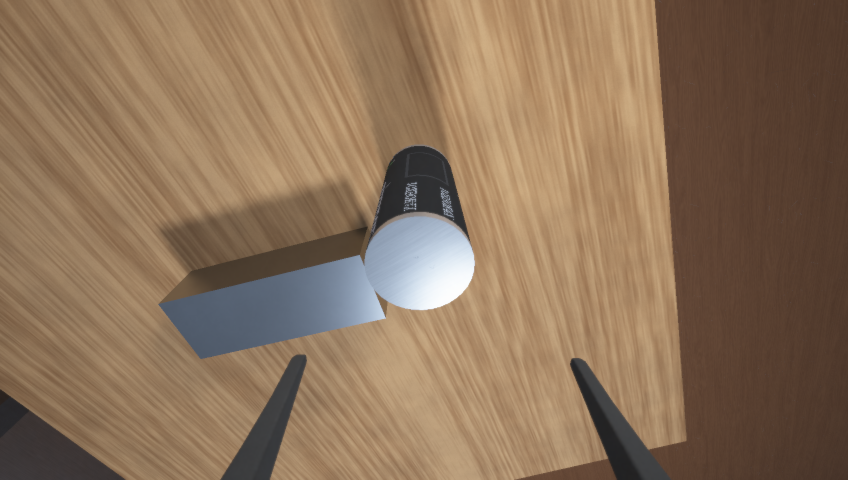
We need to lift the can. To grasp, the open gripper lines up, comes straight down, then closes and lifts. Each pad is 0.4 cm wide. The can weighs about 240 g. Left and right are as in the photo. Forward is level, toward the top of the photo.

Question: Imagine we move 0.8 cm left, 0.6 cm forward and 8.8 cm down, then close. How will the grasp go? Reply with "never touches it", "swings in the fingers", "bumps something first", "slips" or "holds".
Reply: holds
